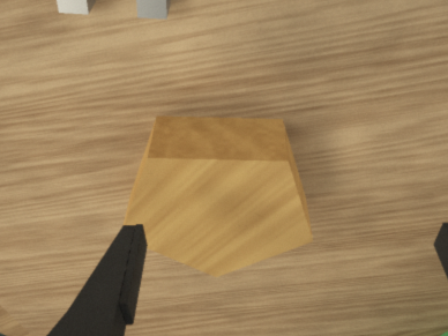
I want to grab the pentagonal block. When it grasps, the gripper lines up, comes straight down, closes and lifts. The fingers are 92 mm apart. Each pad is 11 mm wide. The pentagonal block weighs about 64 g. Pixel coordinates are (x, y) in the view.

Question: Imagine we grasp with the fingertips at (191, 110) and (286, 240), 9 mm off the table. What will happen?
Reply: It's held firmly, and lifts cleanly.
